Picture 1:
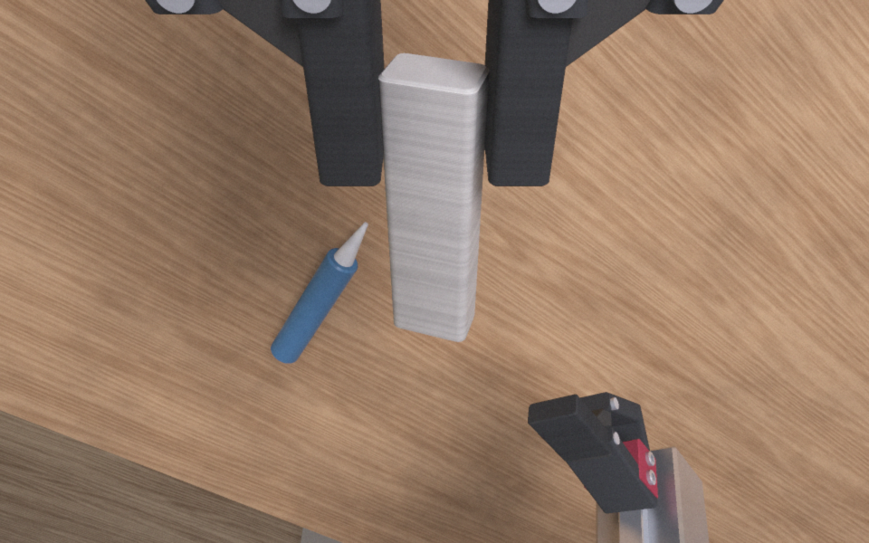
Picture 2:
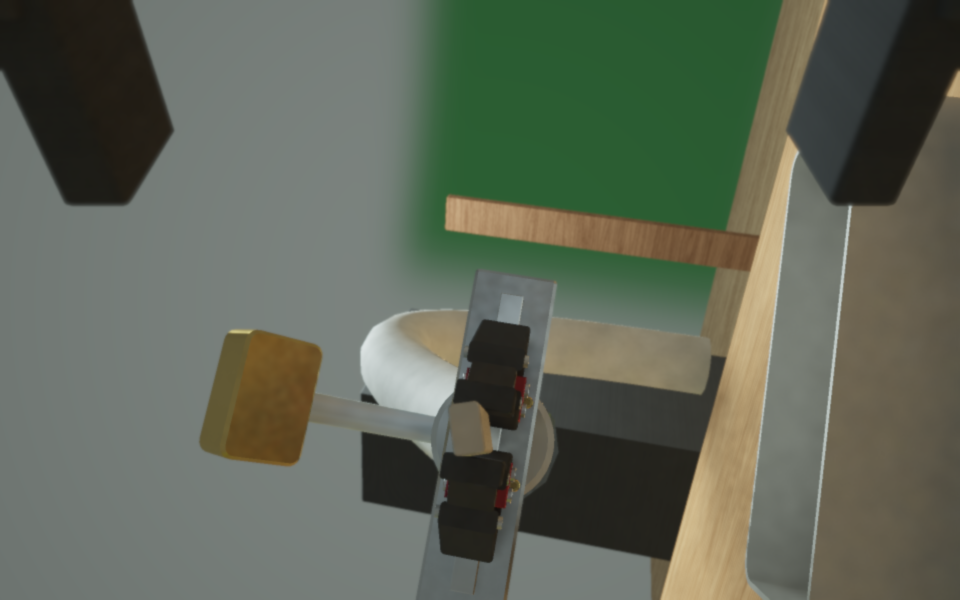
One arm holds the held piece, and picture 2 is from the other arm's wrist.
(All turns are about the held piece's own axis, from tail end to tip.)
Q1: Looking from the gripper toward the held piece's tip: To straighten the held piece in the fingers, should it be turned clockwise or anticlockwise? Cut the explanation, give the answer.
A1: Anticlockwise
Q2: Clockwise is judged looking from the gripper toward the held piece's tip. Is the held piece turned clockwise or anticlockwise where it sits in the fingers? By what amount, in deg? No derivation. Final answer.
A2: Clockwise, 18 degrees
